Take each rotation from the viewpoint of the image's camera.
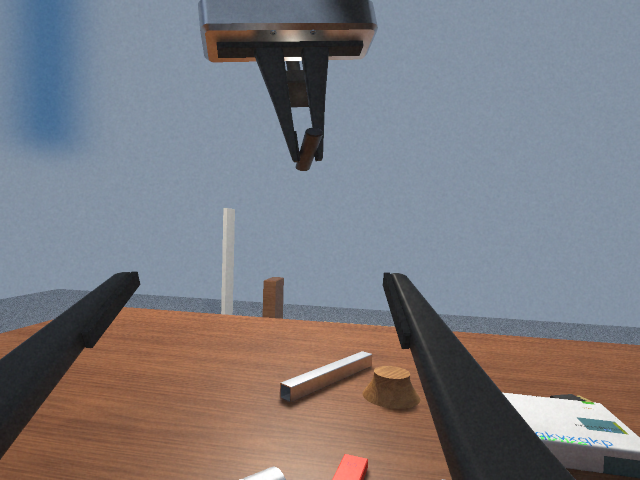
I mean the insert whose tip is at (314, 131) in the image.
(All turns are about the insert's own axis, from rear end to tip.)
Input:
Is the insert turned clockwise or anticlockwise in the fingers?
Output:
Clockwise
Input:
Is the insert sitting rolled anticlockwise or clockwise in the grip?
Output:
Clockwise
